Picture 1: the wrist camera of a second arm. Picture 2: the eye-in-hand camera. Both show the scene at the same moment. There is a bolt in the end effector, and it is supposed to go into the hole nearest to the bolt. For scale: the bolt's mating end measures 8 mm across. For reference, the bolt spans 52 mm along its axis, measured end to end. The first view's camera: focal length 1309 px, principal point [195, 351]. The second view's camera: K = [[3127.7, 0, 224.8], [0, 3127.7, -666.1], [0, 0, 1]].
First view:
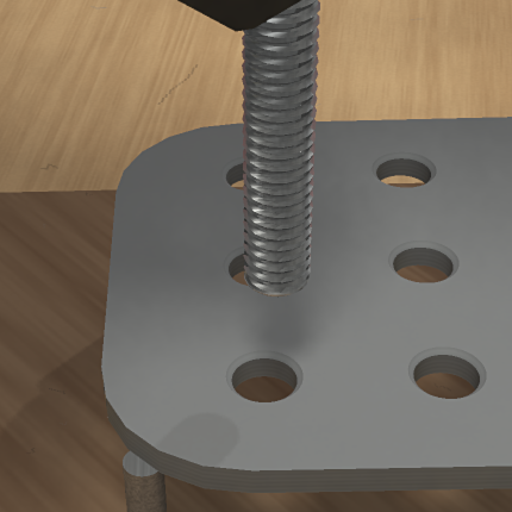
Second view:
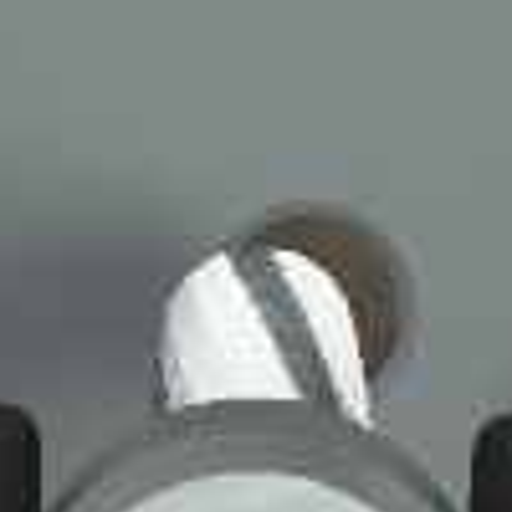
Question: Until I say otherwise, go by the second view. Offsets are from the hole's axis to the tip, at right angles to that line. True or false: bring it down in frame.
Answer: True
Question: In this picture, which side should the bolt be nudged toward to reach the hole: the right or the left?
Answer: It should be nudged toward the right.
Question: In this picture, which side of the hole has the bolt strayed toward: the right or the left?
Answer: It has strayed toward the left.
